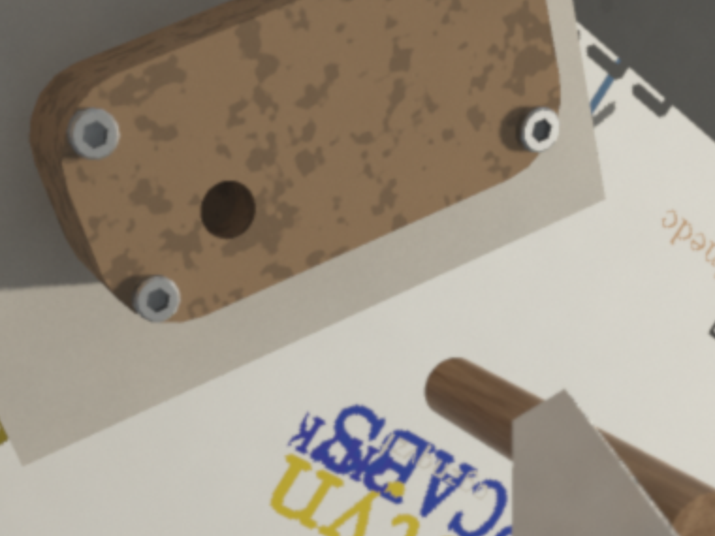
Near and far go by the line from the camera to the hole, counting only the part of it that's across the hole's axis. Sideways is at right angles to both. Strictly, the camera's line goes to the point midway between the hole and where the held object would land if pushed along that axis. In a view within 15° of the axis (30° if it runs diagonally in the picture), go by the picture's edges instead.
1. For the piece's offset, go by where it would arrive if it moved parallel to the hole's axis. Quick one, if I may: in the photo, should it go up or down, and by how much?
Up, 4.7 mm

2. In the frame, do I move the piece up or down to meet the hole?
up

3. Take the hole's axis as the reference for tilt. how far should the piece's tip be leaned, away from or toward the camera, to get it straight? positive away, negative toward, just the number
-2°

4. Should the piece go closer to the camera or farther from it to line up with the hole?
Closer

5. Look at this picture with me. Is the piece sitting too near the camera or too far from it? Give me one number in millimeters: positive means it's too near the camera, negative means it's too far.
-18.4 mm
